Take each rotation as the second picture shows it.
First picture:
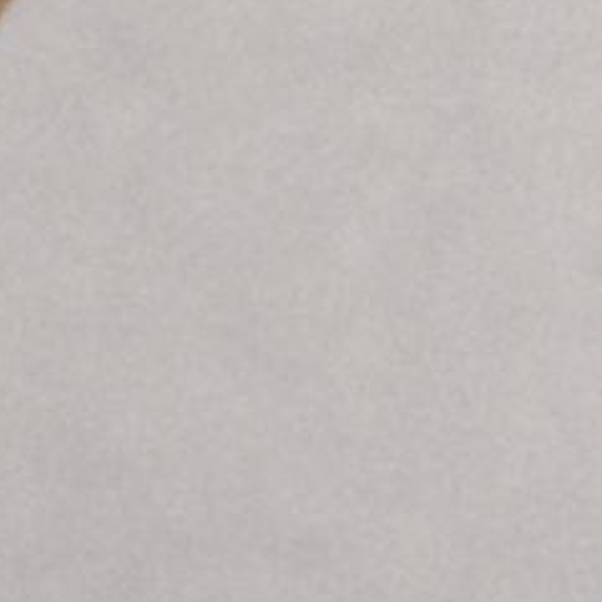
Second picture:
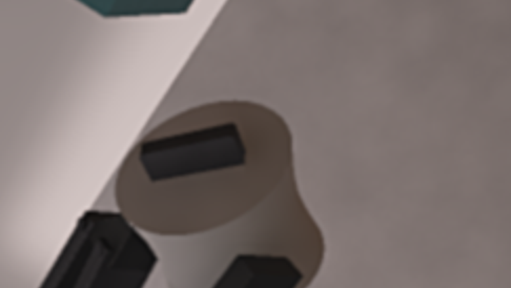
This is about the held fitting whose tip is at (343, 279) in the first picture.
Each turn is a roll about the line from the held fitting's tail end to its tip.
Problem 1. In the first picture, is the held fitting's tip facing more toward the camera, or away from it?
away

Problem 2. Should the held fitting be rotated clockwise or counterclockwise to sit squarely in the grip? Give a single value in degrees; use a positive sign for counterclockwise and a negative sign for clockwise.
32
